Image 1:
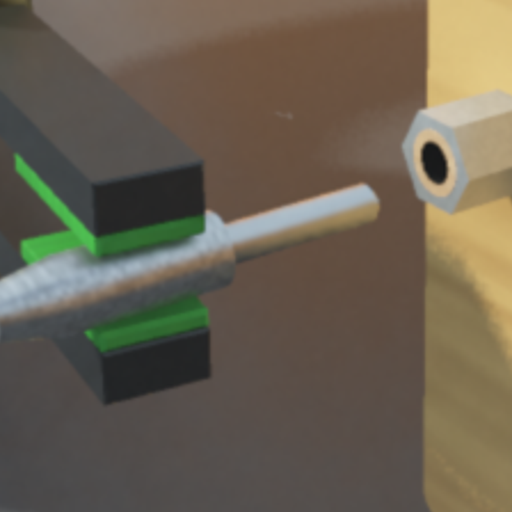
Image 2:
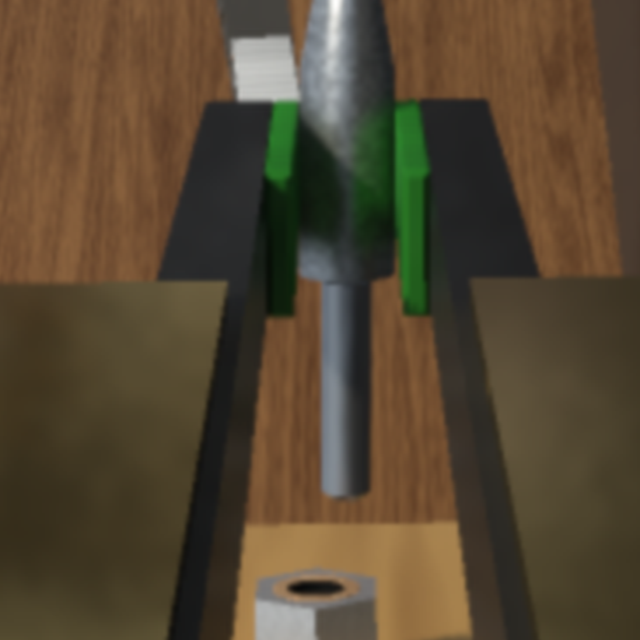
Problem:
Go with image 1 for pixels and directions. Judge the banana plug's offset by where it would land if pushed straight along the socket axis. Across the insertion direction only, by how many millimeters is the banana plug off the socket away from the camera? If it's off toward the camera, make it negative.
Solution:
+2 mm
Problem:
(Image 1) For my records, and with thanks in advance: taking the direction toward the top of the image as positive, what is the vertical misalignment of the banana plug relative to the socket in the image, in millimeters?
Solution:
-2 mm
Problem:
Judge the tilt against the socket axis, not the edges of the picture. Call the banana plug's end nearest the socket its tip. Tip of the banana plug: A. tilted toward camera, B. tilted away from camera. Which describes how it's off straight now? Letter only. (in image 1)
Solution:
A
